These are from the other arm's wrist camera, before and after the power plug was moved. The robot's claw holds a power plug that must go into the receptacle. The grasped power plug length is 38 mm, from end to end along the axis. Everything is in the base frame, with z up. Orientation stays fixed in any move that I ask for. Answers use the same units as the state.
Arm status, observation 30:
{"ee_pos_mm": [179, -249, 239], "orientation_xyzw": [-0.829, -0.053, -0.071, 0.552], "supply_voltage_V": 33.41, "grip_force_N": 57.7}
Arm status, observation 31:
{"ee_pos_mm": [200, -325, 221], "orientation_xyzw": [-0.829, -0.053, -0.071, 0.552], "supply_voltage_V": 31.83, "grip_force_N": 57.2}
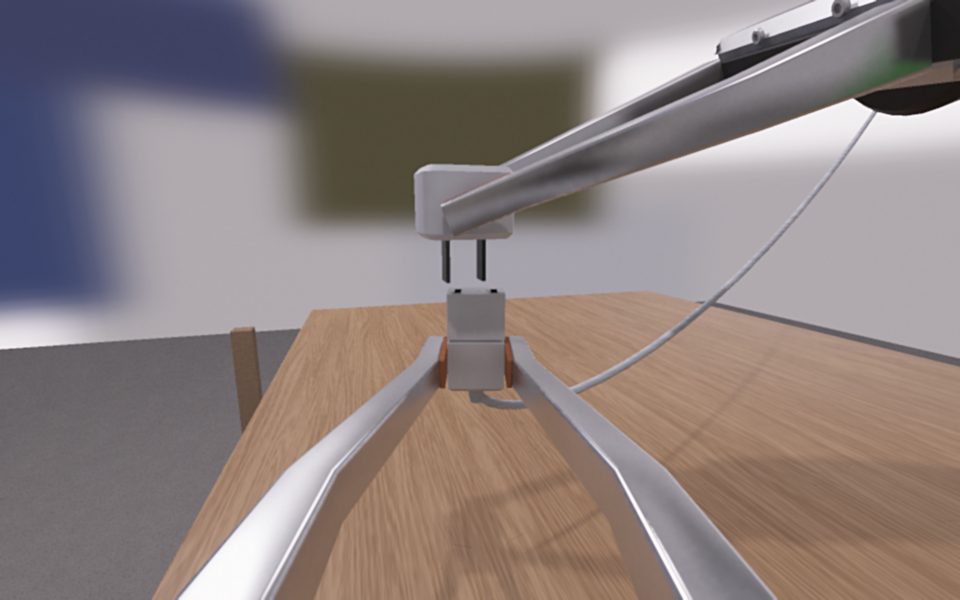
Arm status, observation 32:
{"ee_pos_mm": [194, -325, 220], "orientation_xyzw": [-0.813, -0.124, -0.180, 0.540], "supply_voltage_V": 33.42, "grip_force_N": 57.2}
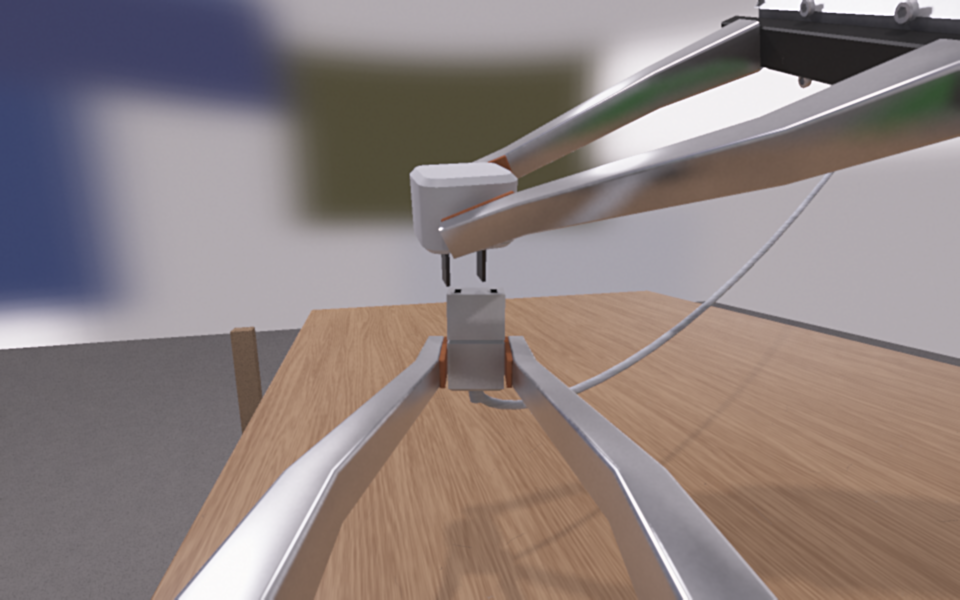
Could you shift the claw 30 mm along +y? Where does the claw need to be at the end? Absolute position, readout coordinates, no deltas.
[194, -295, 220]

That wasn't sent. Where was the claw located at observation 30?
[179, -249, 239]
